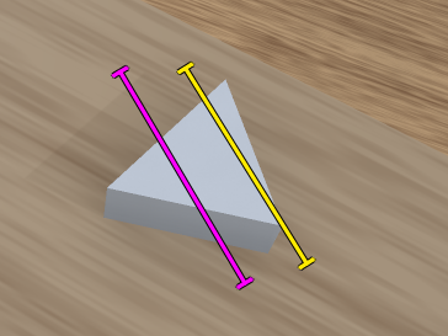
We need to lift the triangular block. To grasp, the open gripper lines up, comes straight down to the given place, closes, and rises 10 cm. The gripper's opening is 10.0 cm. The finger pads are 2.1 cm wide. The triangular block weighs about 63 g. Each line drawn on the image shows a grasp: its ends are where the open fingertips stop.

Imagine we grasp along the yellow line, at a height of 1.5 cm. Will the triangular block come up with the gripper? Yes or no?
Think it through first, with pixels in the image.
Open fingertips: (185, 68) and (306, 263)
Way in: clear.
The fingers overlap it by 1.8 cm from their tips.
Width at the pads: 6.6 cm
Once gripped, the pads press on it head-on.
Weight: about 63 g
Center of mass: (200, 178), 1.9 cm horizontally from the middle of where it's gripped
The pads can hold that.
Answer: Yes
